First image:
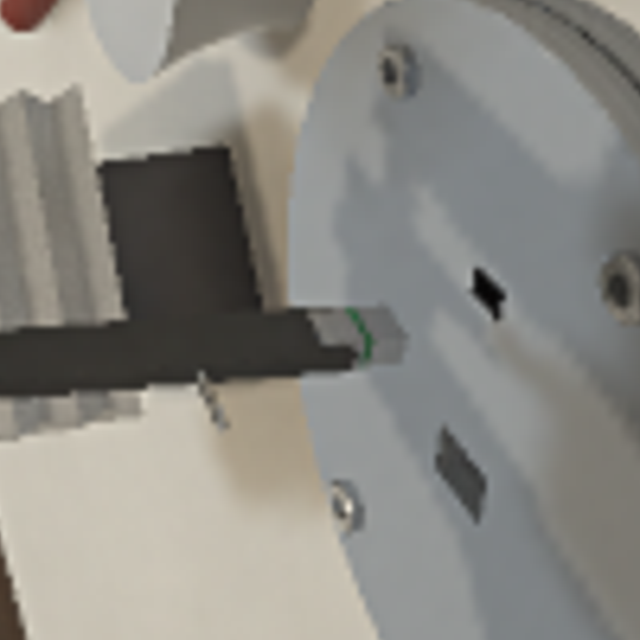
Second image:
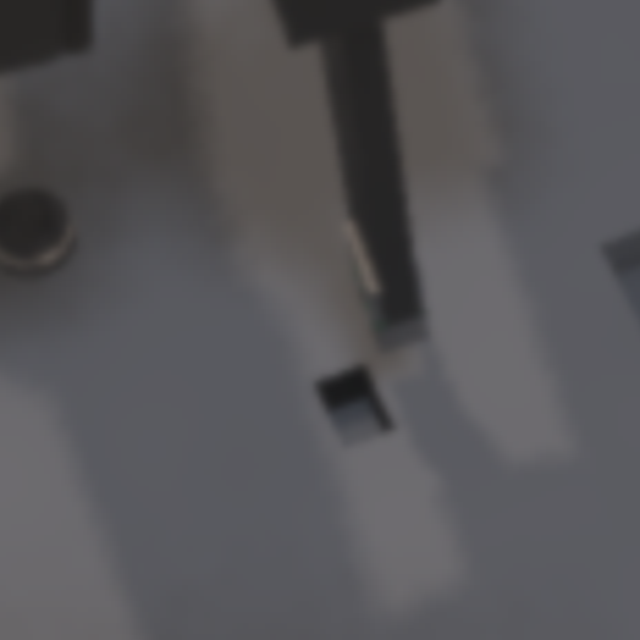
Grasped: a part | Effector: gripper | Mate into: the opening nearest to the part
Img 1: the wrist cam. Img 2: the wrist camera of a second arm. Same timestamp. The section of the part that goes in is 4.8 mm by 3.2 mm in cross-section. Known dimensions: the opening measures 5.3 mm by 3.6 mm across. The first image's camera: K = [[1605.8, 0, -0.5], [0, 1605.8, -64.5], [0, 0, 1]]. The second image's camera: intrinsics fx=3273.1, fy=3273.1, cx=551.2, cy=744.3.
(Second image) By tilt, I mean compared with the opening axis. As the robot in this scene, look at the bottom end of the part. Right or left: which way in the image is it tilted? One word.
right
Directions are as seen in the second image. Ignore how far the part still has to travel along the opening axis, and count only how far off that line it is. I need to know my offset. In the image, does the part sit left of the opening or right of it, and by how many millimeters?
Right of it, 2.8 mm
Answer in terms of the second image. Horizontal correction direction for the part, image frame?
left
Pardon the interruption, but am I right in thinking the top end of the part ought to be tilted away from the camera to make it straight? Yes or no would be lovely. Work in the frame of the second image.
Yes
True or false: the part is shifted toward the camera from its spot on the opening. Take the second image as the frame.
False
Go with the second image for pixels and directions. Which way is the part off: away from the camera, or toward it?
away
